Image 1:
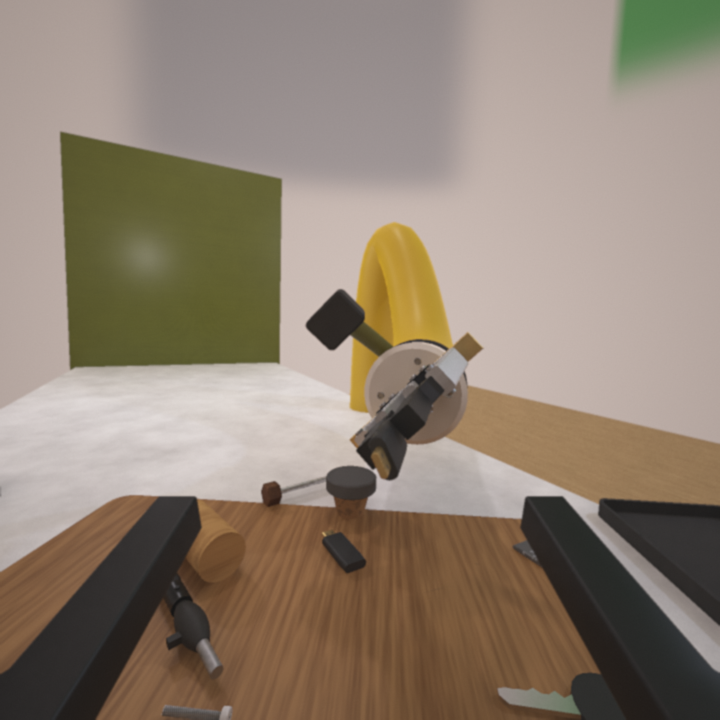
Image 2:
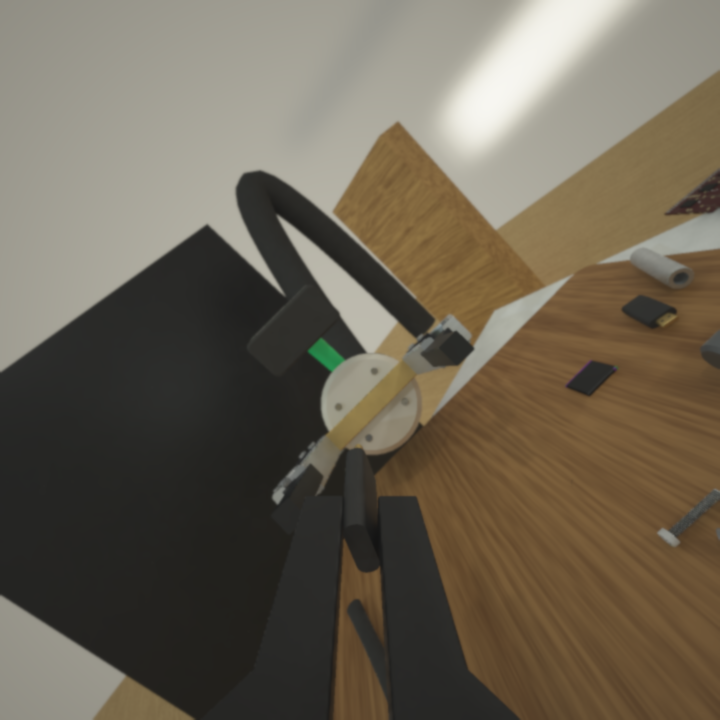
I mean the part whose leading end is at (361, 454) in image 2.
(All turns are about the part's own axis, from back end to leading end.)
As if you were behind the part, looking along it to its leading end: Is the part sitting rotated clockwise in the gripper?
no
